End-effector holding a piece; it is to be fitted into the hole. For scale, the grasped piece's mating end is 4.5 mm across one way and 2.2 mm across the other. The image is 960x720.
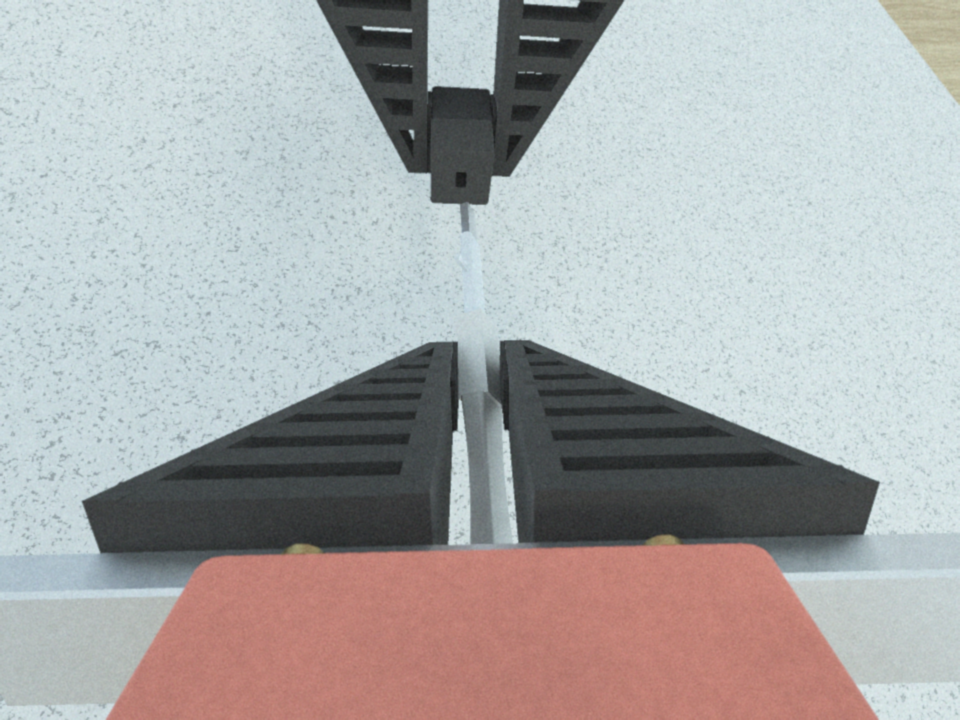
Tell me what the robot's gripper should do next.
Twist the piece 28° clockwise, as seen from its tail end. Move the piece 1.4 mm left. Then guide it straight in.
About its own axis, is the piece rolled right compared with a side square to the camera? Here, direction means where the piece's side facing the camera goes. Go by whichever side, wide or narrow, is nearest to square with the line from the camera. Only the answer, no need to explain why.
No
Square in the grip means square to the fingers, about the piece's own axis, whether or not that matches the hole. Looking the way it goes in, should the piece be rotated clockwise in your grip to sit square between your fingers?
Yes
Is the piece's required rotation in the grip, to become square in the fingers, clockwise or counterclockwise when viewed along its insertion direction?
Clockwise
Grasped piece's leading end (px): (467, 208)
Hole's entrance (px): (461, 179)
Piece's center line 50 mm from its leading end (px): (480, 385)
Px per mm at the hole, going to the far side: 3.0
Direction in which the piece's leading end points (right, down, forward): [-0.07, -0.85, 0.52]
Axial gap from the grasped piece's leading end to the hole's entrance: 10.0 mm
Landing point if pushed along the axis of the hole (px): (466, 179)
